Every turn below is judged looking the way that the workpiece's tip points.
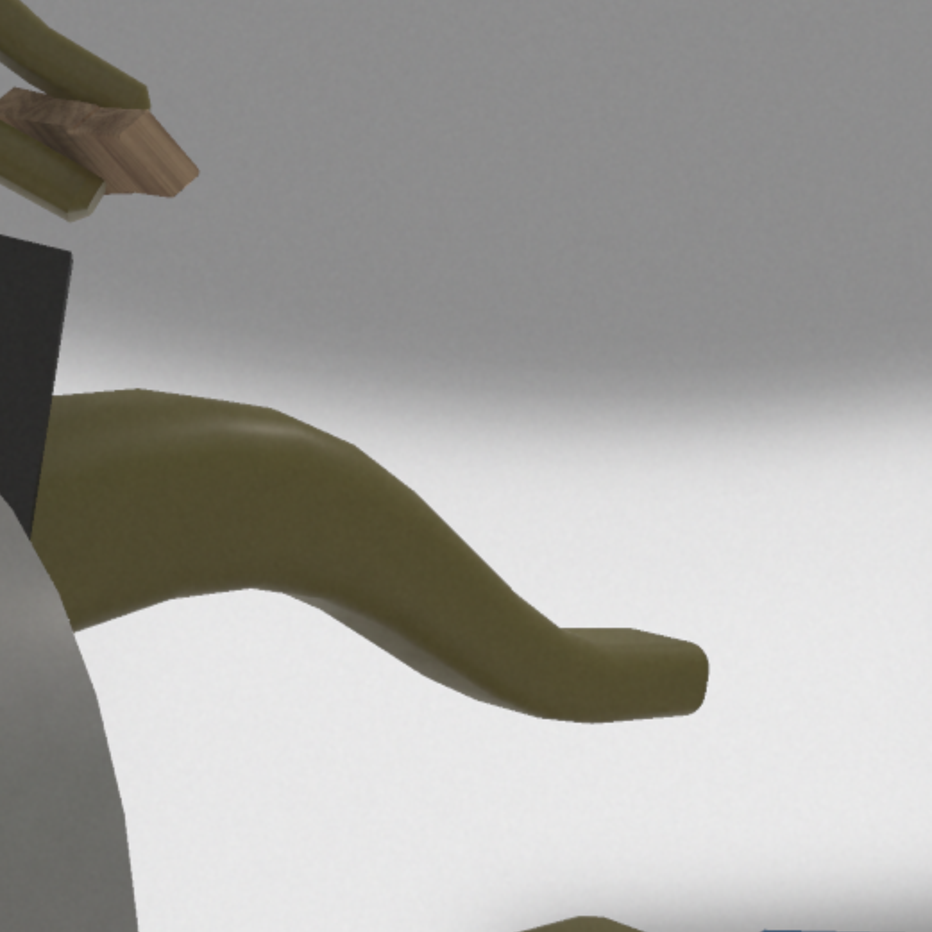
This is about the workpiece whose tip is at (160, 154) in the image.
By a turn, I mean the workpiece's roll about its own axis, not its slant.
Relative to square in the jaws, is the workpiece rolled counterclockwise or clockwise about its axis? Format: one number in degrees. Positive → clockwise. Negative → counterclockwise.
-16
